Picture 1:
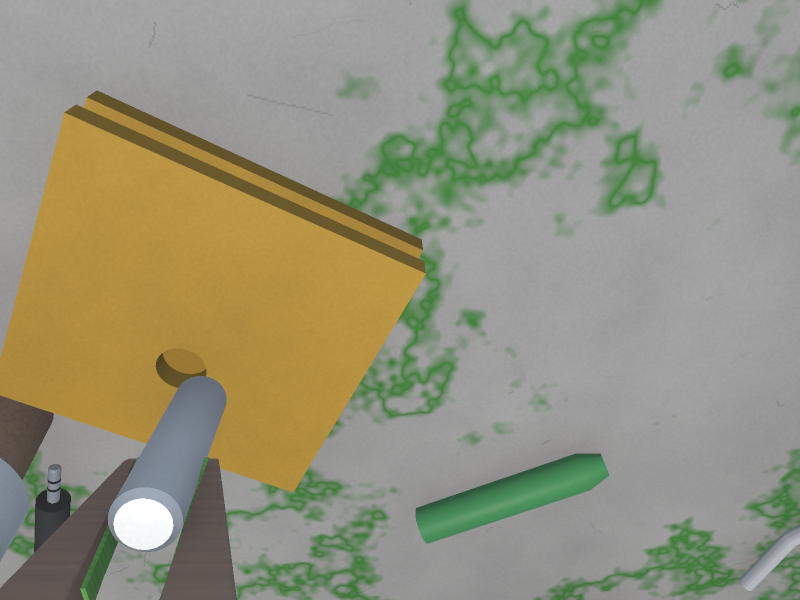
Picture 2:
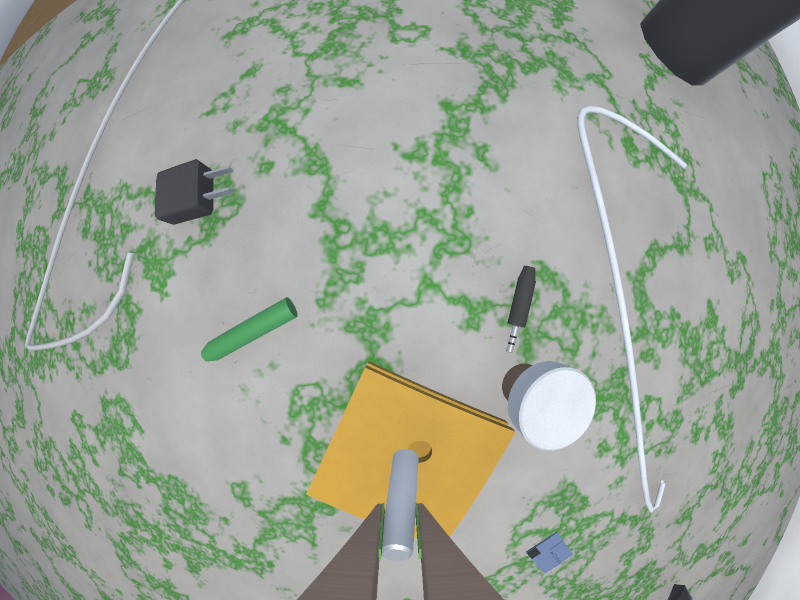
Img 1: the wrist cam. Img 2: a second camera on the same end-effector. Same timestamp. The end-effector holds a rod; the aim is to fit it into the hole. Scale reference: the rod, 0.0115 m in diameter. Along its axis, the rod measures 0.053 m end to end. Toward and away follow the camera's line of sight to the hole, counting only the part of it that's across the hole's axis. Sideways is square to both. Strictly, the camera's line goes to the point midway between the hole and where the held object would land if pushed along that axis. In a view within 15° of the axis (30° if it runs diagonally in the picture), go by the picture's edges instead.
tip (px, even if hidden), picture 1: (202, 397)
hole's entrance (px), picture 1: (181, 368)
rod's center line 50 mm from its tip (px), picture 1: (148, 514)
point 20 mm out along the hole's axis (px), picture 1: (157, 424)
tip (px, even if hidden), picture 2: (405, 456)
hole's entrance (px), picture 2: (419, 451)
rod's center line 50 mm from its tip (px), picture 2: (396, 548)
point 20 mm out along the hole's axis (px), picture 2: (422, 471)
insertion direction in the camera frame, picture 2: [0.00, 0.00, 1.00]
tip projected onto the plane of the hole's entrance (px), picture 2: (405, 448)
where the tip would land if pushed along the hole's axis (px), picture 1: (210, 375)

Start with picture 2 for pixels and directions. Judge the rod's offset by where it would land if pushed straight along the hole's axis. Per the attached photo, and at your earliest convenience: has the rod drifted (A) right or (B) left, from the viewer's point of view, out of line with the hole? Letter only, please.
B

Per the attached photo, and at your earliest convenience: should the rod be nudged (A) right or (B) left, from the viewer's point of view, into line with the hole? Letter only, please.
A

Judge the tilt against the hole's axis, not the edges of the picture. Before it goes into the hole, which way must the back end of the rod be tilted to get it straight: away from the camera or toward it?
The back end must be tilted 17° toward the camera.

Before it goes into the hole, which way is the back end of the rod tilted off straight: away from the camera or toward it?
The back end is tilted 17° away from the camera.

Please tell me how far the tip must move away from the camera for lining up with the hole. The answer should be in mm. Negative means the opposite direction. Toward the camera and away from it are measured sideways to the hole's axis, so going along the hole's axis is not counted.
2.4

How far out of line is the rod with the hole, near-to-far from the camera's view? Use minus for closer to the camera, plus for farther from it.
-2.4 mm

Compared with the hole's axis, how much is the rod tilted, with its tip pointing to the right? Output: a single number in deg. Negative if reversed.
6

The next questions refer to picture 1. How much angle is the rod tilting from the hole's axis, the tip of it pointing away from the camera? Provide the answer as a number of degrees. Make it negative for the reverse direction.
18

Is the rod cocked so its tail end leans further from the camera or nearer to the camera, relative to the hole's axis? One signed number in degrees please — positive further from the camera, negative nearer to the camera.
-18
